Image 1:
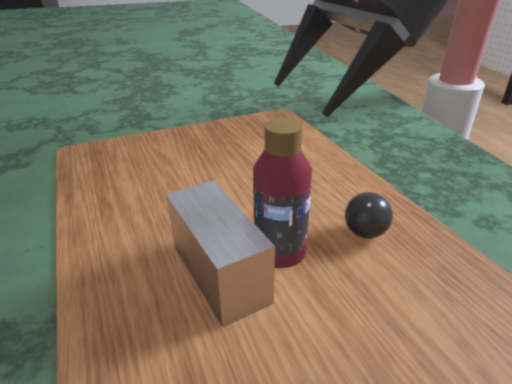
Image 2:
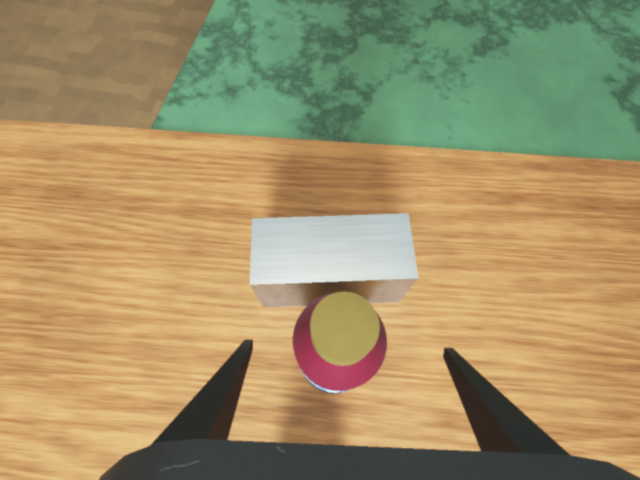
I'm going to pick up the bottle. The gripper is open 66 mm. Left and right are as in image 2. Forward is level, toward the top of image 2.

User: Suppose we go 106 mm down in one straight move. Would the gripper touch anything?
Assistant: No
